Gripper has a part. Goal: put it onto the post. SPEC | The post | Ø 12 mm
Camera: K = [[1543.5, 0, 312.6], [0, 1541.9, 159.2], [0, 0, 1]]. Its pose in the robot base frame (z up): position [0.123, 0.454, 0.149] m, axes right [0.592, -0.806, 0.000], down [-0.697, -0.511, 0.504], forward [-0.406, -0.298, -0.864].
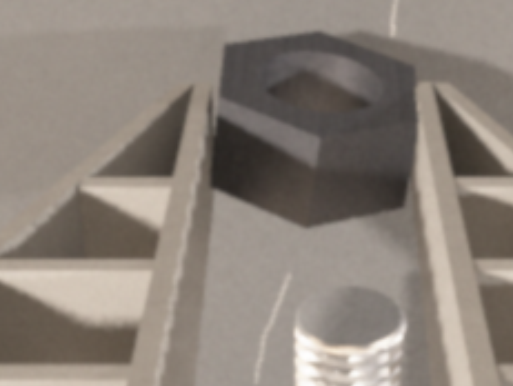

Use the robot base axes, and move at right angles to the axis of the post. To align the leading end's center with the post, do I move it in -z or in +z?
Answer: +z

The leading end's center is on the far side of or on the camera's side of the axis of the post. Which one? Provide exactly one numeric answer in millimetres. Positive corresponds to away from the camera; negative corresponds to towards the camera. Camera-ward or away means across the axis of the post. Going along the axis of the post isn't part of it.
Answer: 1.0

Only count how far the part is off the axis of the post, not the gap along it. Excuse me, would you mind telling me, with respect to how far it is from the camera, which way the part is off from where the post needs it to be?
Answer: Too far from the camera

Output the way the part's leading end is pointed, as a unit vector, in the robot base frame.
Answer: [-0.88, -0.48, -0.01]

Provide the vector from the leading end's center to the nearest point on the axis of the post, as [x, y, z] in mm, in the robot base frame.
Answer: [2.7, -3.7, 1.1]

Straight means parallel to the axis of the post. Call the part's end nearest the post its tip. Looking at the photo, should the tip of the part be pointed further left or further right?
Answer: It should be pointed further right.

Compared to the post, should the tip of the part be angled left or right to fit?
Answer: Right.

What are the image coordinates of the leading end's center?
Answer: (306, 170)

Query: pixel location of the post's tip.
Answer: (350, 315)

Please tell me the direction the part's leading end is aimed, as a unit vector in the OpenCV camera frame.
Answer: [-0.13, 0.85, 0.51]

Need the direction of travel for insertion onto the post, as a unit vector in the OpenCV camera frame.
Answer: [0.00, 0.86, 0.50]

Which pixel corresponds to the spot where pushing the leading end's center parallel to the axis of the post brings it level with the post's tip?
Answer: (306, 309)
